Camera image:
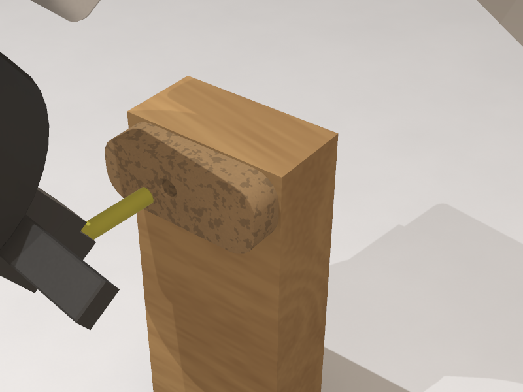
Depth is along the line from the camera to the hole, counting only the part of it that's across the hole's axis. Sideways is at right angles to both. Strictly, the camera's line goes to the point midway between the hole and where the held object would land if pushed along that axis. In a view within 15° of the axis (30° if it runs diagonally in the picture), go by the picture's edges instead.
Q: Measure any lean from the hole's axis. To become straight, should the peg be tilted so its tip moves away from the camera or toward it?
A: It should be tilted so its tip moves away from the camera.
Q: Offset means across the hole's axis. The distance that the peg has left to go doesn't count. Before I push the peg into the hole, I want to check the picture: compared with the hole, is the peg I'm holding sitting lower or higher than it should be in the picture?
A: higher
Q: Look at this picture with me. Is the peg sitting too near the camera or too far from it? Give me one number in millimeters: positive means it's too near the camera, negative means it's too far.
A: +2 mm
